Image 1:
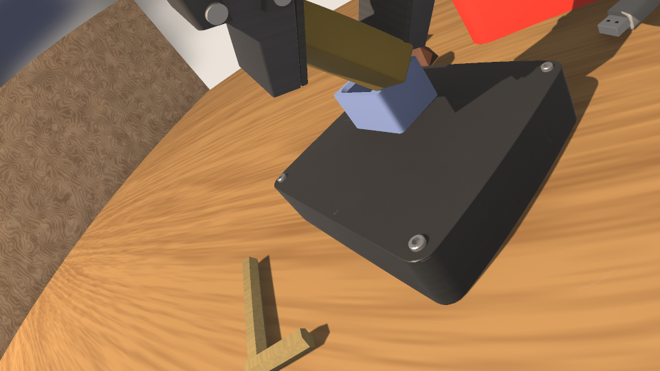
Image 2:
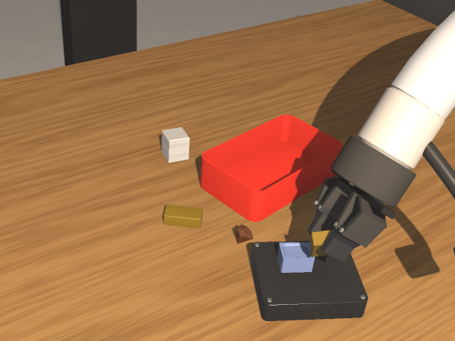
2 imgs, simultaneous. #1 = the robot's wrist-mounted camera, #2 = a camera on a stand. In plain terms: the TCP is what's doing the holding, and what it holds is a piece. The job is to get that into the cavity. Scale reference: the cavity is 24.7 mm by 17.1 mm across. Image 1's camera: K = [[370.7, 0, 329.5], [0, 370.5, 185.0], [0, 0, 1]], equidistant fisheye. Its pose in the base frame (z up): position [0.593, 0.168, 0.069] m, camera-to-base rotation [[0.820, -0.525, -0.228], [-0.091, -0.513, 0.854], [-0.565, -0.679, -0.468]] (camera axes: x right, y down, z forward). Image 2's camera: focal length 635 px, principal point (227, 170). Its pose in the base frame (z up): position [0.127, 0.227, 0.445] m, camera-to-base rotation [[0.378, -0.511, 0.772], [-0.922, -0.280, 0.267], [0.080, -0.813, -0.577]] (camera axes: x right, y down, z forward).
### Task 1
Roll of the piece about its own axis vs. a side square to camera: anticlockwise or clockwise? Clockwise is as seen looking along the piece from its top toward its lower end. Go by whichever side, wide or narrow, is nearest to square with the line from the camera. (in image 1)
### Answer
Anticlockwise

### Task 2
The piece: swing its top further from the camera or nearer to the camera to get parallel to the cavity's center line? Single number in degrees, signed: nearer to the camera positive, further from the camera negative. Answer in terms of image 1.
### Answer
-7.6

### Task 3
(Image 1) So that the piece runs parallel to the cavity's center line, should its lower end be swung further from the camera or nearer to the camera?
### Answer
Nearer

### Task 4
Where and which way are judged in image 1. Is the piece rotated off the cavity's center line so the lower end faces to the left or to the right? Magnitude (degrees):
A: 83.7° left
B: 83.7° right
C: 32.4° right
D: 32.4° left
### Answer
C

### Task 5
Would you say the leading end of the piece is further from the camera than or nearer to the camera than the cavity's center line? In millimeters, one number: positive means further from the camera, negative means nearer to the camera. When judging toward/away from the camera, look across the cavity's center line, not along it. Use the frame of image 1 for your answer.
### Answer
-21.3

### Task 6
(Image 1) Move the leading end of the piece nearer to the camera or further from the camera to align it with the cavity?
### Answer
Further
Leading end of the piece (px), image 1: (394, 69)
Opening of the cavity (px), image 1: (372, 76)
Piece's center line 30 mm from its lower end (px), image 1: (310, 36)
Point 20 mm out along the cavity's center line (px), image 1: (344, 35)
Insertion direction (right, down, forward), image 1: [0.57, 0.68, 0.47]
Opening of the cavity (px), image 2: (296, 250)
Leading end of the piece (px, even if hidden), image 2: (320, 249)
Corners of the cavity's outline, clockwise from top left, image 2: (283, 244), (307, 244), (310, 256), (286, 256)
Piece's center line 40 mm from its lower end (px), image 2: (323, 238)
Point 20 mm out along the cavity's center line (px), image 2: (299, 235)
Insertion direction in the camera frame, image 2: [-0.08, 0.81, 0.58]
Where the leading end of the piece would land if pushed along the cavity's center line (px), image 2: (319, 253)
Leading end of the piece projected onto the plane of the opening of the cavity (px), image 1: (401, 81)
